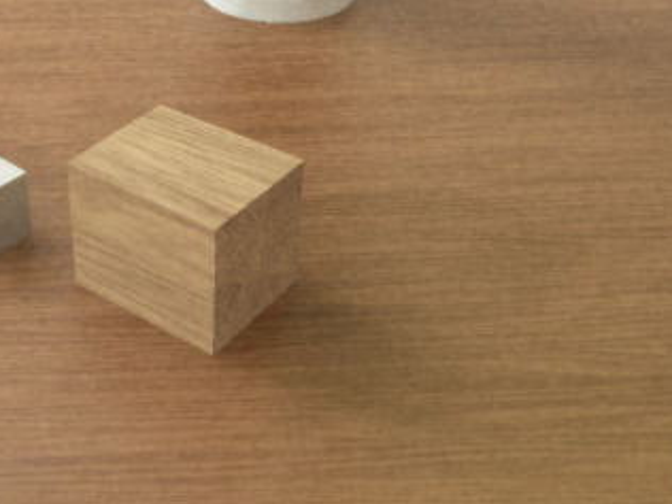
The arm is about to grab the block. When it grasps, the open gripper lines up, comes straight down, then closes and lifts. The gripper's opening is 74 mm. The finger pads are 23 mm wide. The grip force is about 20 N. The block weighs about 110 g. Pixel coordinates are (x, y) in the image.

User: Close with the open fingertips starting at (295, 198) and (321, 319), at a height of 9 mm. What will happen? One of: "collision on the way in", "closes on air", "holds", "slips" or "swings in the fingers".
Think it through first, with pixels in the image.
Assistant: Way in: clear.
The fingers overlap it by 44 mm from their tips.
They meet a corner or a slope.
That's too steep for friction to hold.
Answer: slips
